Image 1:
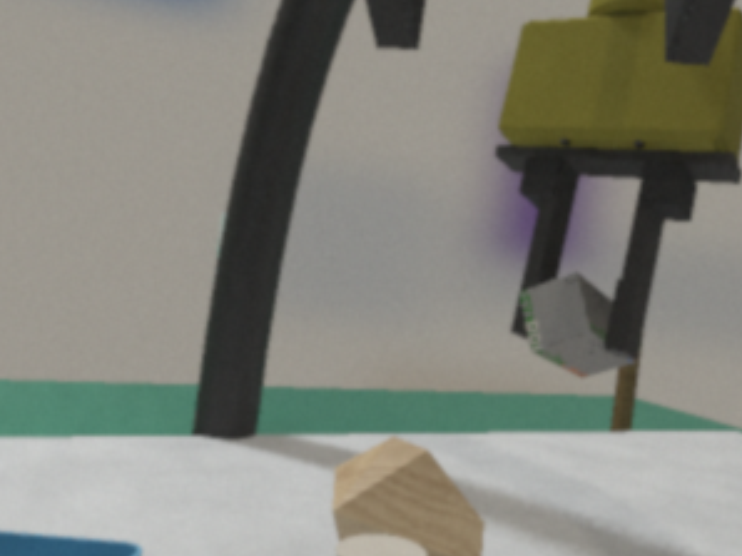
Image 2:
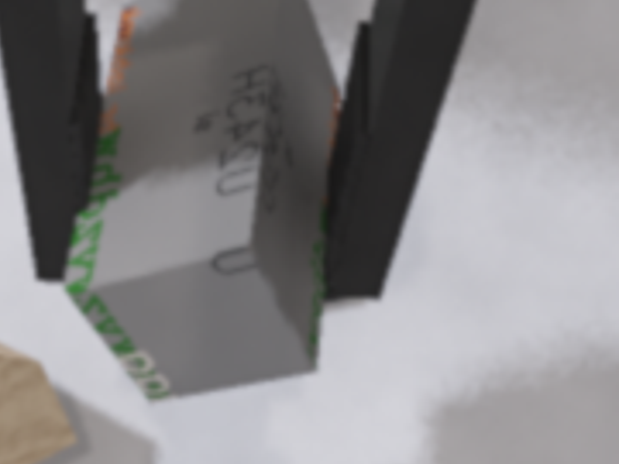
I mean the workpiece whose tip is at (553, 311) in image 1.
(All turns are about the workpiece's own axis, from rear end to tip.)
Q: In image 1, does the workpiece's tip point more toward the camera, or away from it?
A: toward

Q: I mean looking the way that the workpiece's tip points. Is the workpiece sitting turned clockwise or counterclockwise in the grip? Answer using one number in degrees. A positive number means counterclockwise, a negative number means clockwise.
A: -26
